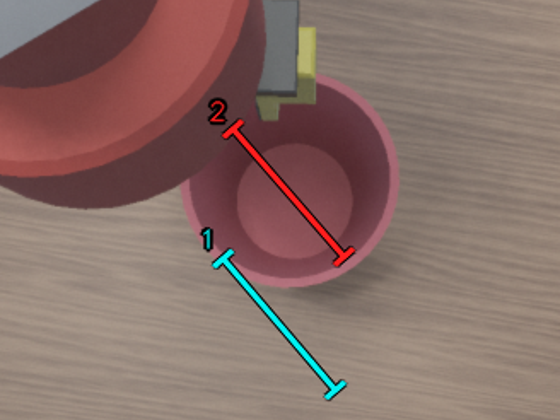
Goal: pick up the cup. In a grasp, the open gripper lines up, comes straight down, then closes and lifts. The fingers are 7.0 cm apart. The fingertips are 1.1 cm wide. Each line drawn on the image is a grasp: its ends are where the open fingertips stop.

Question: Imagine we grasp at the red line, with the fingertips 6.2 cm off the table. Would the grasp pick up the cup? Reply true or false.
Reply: false
